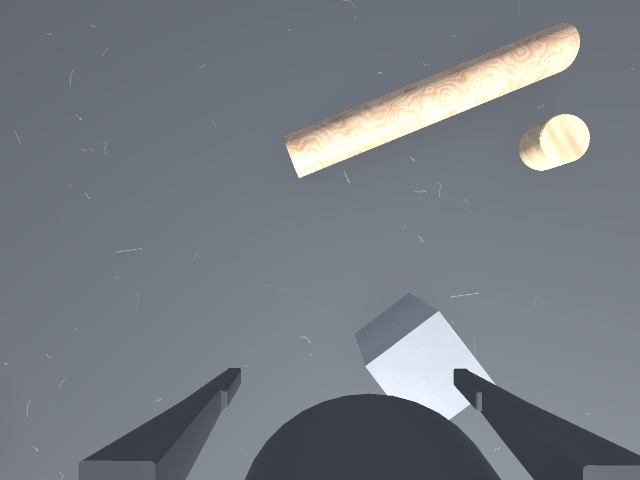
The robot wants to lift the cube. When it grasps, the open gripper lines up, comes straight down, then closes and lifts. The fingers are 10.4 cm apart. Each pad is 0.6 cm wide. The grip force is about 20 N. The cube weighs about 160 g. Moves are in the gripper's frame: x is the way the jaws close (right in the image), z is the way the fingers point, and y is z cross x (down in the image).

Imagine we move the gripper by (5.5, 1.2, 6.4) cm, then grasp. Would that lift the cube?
Yes.

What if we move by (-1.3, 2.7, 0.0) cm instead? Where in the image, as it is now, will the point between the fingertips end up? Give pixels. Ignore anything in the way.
(320, 432)

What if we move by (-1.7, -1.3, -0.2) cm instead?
(311, 350)

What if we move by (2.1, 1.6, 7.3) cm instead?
(366, 347)

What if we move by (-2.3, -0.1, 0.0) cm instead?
(300, 373)
